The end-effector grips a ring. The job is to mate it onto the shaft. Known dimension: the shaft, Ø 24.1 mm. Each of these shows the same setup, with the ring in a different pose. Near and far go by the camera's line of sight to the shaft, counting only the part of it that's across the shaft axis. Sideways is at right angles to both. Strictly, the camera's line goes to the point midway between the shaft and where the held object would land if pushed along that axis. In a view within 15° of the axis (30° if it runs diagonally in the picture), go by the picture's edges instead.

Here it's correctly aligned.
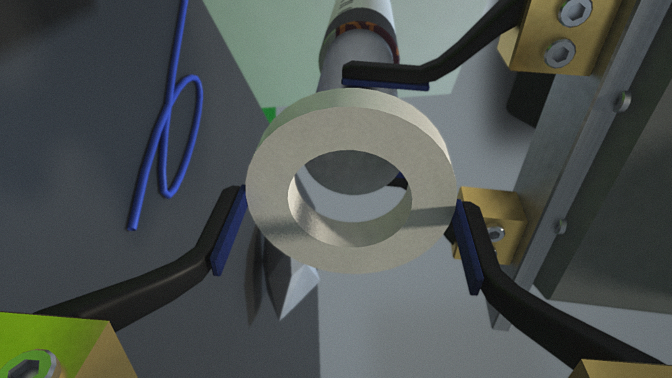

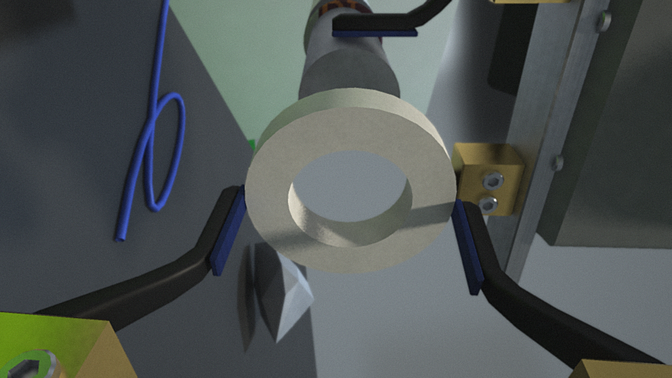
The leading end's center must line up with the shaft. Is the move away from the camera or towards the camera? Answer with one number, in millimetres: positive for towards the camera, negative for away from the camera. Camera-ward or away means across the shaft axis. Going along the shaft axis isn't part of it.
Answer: +11.1

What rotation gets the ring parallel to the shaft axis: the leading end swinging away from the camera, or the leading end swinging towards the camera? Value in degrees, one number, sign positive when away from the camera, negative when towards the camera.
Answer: +5

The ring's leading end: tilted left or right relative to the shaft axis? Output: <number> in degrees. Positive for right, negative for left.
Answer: +1

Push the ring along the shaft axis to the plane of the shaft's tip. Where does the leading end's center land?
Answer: (346,143)

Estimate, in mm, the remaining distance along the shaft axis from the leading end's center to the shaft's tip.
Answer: 17.3 mm

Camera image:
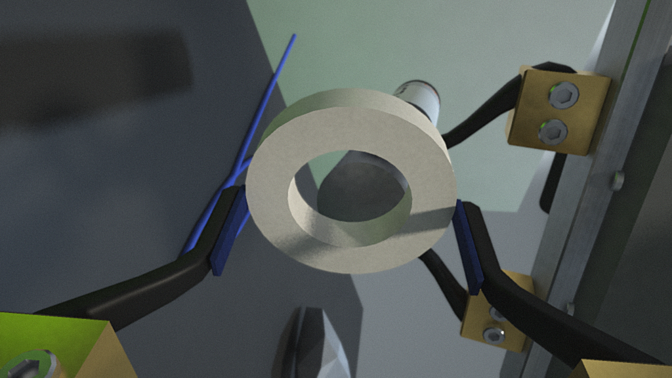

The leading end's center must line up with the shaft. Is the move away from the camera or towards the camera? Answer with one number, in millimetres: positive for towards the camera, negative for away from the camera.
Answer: -11.5

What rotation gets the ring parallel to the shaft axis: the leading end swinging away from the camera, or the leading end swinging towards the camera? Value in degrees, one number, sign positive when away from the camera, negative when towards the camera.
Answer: +9

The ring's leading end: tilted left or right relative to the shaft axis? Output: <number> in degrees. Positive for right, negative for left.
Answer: -17

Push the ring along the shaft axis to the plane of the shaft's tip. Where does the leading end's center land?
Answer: (364,159)

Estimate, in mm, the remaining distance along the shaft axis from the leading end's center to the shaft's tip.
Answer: 14.2 mm

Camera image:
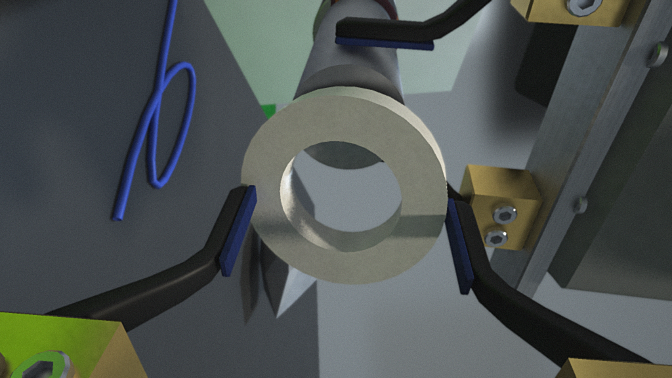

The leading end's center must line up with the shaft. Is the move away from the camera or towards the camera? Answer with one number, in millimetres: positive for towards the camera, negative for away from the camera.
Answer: +12.1

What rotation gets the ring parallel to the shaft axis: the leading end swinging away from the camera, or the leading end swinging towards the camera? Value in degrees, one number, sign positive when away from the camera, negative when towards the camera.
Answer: -10

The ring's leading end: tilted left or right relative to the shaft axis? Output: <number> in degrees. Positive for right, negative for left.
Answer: +9

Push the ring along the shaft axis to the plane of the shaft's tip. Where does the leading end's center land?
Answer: (347,170)

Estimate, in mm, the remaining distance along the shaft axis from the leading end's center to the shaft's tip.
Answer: 4.9 mm

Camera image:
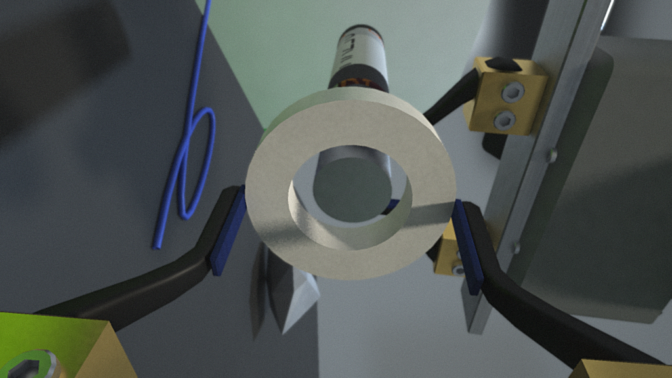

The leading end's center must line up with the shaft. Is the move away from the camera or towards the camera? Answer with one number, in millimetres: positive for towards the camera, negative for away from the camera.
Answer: -22.1

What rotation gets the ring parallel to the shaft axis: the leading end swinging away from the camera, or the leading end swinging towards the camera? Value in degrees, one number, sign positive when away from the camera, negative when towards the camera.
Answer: -4

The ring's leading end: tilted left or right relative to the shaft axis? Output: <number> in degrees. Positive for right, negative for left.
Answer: -3

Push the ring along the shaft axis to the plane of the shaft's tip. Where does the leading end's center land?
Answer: (353,125)

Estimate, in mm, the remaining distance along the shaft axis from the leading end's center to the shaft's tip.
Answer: 28.0 mm

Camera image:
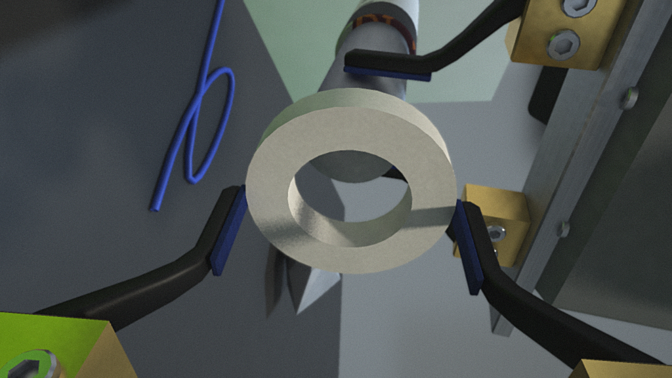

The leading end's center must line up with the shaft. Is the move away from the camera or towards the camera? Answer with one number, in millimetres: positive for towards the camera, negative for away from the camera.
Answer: +1.8

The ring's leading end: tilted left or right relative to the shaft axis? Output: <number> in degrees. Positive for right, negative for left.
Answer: -6

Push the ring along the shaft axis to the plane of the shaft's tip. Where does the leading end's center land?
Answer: (358,150)

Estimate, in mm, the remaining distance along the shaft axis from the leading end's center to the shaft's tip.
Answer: 12.0 mm

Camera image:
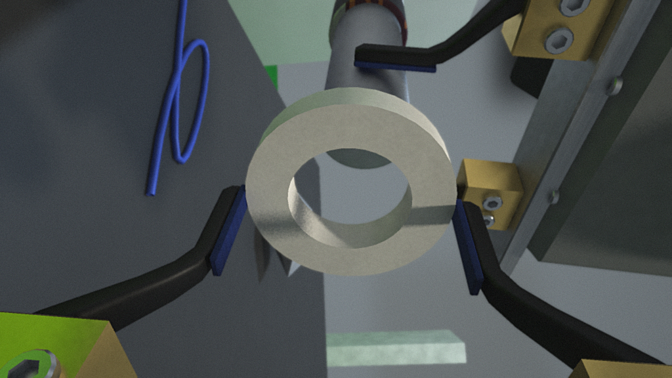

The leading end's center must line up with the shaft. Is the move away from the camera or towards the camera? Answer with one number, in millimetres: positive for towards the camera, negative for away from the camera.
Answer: -1.9

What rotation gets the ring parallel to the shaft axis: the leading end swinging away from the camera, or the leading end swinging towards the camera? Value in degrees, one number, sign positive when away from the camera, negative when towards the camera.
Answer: -8

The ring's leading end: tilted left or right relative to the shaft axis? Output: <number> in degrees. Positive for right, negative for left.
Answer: -1

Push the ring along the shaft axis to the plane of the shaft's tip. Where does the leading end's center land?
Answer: (354,126)

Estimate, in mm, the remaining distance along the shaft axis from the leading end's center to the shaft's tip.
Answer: 20.4 mm
